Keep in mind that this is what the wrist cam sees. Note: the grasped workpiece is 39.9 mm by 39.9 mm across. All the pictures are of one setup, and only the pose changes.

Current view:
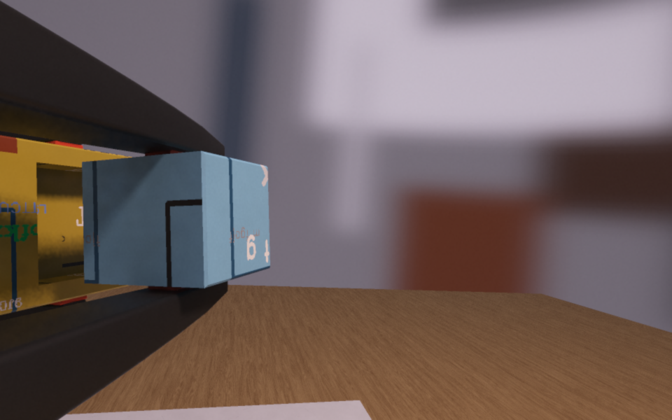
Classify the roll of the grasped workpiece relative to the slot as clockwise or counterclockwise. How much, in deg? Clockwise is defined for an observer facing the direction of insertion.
0 degrees
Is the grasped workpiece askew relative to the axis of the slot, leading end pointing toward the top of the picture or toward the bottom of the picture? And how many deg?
0 degrees
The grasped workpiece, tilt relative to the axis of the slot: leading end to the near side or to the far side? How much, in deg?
0 degrees
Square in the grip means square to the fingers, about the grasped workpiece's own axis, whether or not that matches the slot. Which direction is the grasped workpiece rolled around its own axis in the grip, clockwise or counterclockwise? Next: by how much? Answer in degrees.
0 degrees

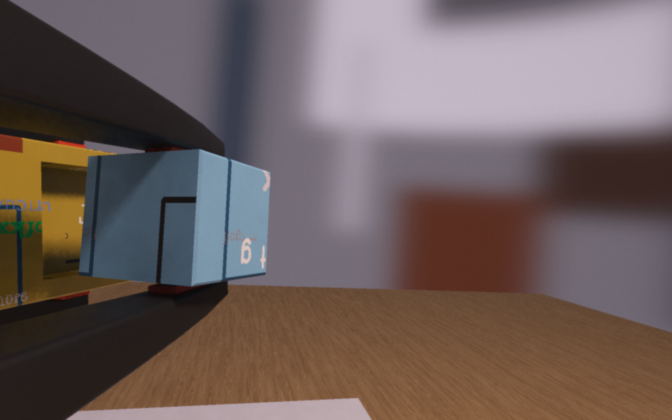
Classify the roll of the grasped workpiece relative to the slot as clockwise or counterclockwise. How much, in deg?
4 degrees clockwise
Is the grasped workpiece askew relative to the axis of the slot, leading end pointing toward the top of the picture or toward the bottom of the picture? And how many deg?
2 degrees up
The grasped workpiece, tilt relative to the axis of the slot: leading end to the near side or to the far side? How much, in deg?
3 degrees to the far side
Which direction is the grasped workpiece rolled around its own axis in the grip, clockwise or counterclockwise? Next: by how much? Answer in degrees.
4 degrees clockwise

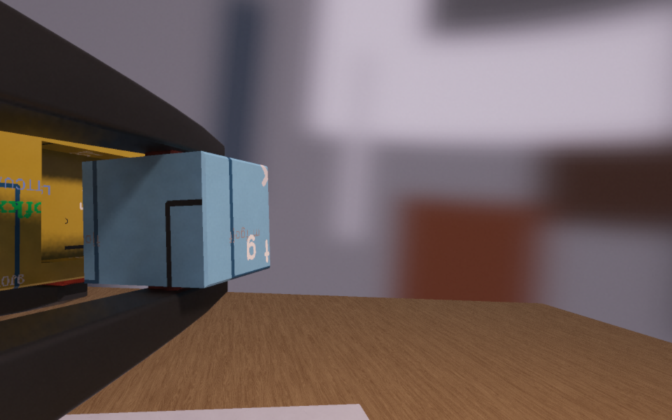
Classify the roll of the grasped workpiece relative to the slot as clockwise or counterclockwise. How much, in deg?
1 degree counterclockwise
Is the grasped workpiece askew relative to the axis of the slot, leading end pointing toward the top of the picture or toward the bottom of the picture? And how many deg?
0 degrees
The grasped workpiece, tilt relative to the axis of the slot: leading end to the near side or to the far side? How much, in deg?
0 degrees
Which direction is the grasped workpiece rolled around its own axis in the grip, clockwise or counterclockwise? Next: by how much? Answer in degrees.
0 degrees

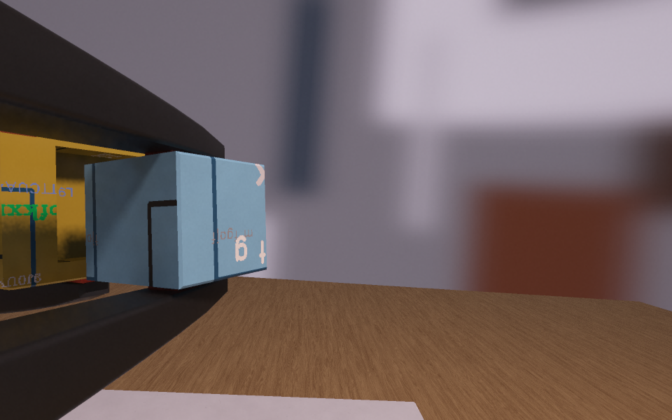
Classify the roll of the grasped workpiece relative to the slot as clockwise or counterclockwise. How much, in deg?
0 degrees
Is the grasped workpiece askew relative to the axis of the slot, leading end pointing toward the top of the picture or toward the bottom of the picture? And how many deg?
0 degrees
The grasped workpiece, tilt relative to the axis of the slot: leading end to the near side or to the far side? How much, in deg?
0 degrees
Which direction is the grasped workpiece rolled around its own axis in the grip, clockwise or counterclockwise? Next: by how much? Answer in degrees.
0 degrees
